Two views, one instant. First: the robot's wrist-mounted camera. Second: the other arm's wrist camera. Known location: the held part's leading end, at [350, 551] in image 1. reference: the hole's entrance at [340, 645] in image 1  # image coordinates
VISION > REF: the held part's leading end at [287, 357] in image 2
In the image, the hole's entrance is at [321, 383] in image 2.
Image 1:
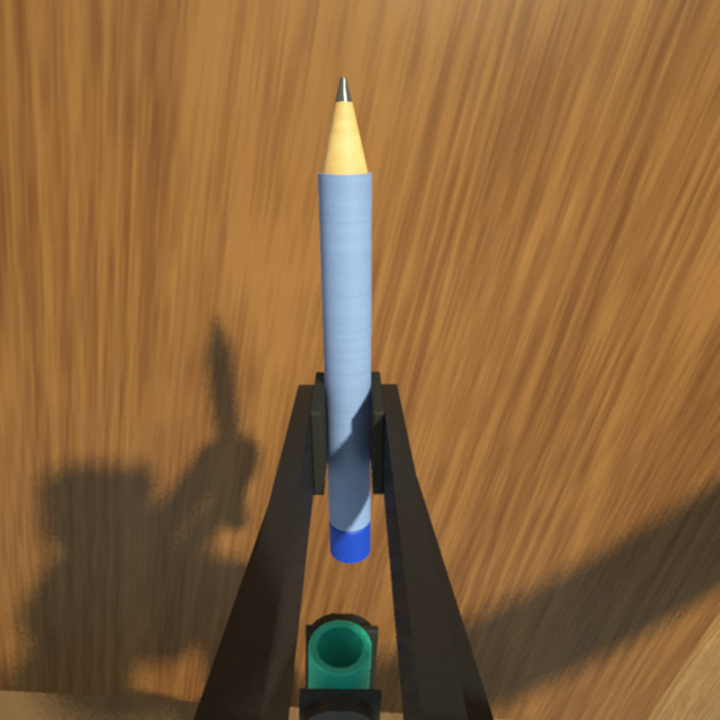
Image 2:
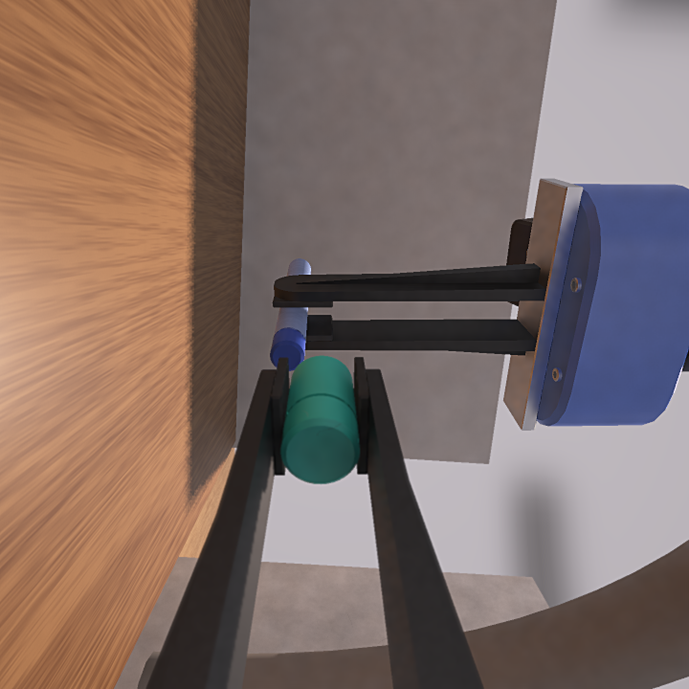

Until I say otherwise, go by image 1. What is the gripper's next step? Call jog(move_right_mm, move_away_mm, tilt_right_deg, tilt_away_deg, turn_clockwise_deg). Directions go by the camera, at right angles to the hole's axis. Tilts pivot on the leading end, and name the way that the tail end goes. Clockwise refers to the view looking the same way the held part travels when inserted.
jog(-1.7, -11.0, 3, 0, 0)
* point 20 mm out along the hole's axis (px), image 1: [342, 587]
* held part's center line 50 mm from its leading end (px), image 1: [347, 380]
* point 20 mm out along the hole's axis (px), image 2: [322, 353]
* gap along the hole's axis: 22 mm
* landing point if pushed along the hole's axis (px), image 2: [281, 389]
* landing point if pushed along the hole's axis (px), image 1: [347, 611]
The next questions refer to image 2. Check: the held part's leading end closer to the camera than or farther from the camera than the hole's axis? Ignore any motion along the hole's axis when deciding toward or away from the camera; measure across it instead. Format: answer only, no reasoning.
farther
